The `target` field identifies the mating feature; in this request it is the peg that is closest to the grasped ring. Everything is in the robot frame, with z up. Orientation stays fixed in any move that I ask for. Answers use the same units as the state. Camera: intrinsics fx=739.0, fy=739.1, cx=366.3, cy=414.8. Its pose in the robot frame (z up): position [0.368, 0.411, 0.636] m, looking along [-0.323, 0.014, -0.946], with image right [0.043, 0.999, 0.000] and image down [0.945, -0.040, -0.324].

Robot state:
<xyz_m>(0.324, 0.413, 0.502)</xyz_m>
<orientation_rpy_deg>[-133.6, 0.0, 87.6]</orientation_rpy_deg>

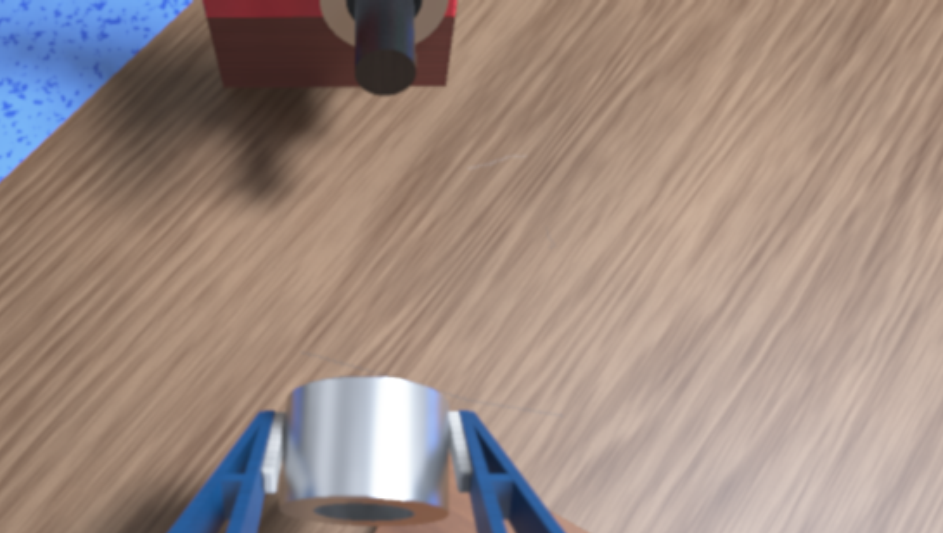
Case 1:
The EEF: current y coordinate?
0.413
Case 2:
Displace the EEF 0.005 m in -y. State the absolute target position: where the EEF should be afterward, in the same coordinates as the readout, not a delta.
(0.324, 0.408, 0.502)
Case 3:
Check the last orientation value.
[-133.6, 0.0, 87.6]
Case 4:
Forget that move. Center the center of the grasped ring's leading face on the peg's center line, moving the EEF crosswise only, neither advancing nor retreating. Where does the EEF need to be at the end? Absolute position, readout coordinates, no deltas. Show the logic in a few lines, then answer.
Now at (0.324, 0.413, 0.502)
Move by (0.000, 0.005, -0.003)
x: 0.324 + 0.000 = 0.324
y: 0.413 + 0.005 = 0.418
z: 0.502 - 0.003 = 0.499
So: (0.324, 0.418, 0.499)
